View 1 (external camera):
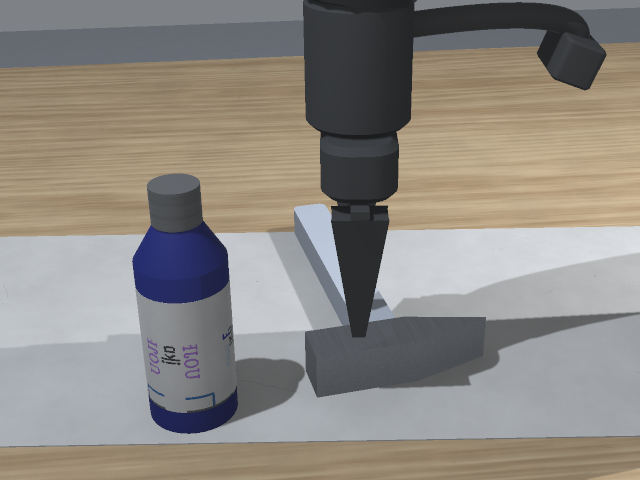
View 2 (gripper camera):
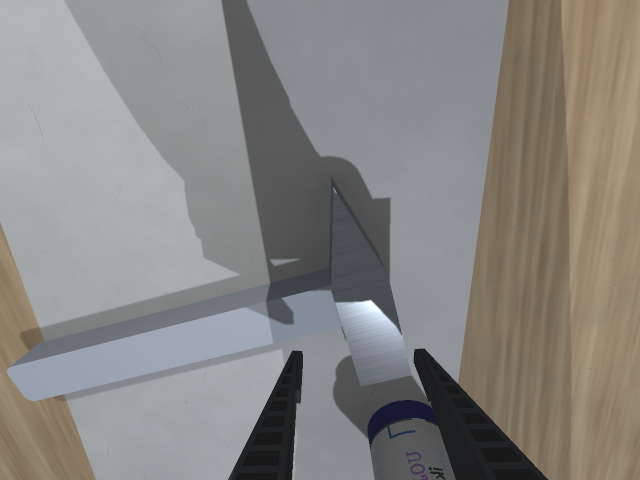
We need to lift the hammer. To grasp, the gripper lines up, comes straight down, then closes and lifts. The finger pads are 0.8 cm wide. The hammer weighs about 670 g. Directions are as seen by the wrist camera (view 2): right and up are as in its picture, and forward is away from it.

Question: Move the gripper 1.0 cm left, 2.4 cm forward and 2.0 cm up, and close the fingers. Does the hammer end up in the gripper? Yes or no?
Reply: No

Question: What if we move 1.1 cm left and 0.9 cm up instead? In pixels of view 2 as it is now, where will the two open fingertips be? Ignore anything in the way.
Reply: [281, 339] and [391, 337]

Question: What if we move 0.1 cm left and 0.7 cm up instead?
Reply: [299, 342] and [410, 340]
